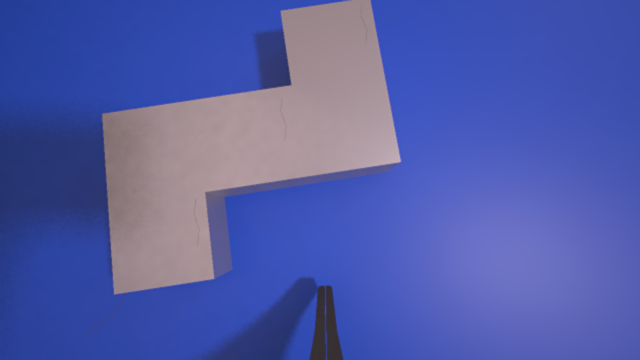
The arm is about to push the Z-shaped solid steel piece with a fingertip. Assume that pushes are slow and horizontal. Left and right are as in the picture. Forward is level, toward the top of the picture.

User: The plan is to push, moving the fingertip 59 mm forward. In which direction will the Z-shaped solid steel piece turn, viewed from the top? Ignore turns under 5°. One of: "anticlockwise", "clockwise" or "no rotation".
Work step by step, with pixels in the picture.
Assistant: The push goes from [325, 289] to [324, 99].
In the picture, it goes mostly up.
The center of mass is at [255, 145].
The push's line passes right of the center of mass.
Pushing up, right of the center of mass, turns it counterclockwise.
Answer: anticlockwise
